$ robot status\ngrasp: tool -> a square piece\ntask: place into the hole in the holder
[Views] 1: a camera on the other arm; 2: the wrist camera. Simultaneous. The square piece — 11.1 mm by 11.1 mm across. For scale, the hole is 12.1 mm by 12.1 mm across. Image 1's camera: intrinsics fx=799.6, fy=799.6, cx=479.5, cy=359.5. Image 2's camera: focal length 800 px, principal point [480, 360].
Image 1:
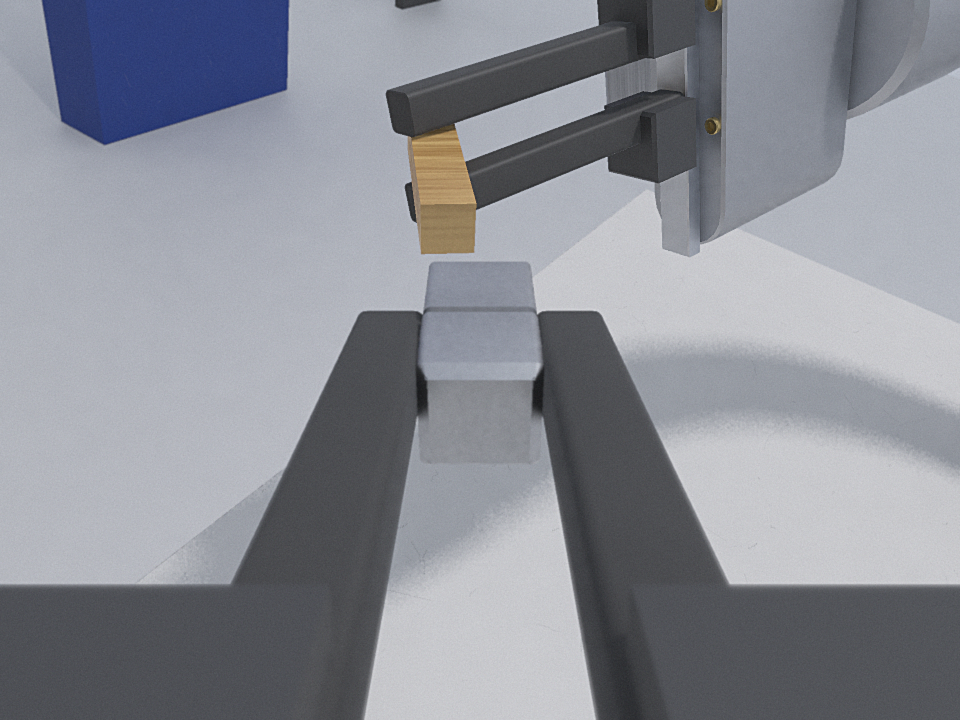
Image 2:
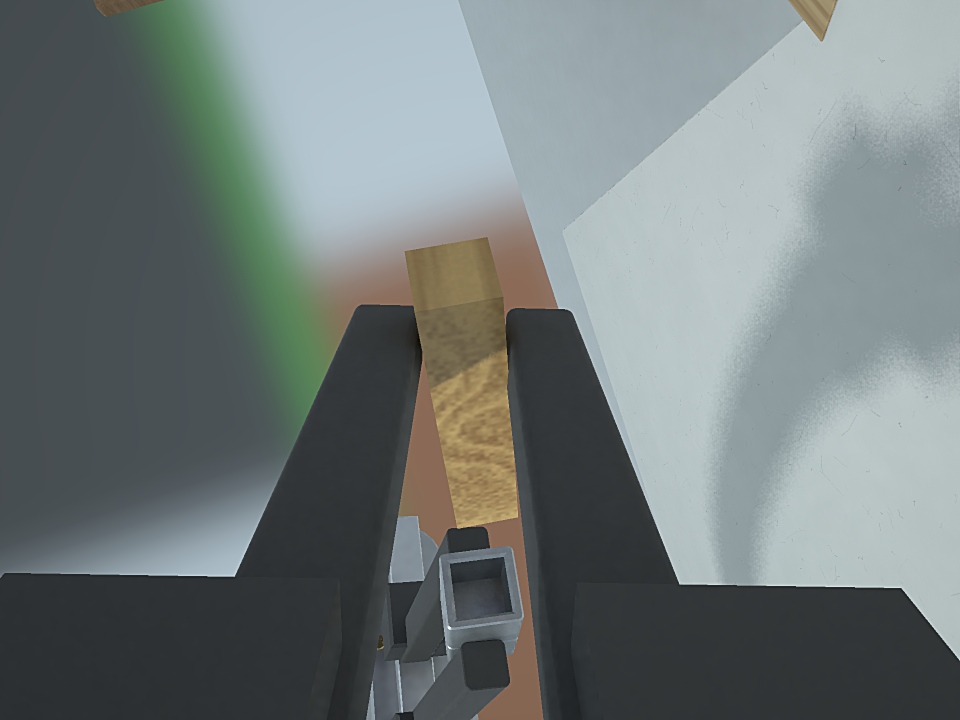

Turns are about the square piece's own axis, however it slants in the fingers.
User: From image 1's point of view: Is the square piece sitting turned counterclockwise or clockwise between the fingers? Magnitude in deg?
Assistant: Clockwise, 10 deg

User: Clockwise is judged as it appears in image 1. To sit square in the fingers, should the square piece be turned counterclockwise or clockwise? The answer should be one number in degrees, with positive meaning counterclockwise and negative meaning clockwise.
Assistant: 10

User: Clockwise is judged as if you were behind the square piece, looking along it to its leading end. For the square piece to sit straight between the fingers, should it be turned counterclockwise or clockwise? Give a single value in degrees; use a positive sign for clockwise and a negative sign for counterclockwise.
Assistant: 10

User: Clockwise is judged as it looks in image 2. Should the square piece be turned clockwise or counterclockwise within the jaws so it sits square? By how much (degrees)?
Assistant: Clockwise, 10 deg

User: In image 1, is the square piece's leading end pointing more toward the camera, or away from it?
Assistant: Toward
